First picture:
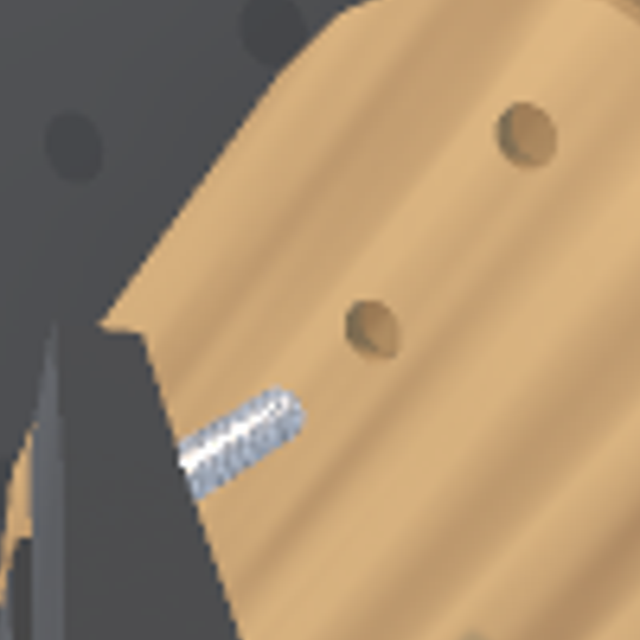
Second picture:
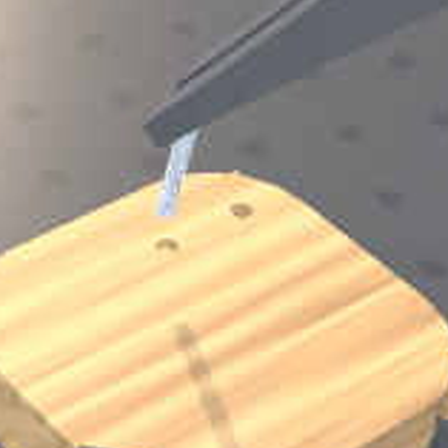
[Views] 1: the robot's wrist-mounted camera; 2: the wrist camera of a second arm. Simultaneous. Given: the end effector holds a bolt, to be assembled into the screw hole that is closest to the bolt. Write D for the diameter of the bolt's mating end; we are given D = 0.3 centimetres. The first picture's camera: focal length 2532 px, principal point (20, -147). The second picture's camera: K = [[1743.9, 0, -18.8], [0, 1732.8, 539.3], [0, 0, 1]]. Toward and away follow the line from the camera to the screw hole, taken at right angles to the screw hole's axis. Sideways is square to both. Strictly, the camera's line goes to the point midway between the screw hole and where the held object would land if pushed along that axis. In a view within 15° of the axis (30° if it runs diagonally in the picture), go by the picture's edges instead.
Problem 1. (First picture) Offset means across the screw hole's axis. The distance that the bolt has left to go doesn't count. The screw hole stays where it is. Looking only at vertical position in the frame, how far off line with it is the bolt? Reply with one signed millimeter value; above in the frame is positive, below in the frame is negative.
-1.4 mm

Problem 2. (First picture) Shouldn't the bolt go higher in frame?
Yes

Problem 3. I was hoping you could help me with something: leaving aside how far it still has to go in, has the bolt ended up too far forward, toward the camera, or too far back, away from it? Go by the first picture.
back

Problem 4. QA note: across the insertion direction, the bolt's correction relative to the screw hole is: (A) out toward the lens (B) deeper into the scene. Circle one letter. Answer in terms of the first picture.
A

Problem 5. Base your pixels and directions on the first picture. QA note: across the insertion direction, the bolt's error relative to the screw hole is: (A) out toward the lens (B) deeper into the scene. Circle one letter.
B

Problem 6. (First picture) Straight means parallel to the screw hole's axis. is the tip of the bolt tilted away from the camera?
yes
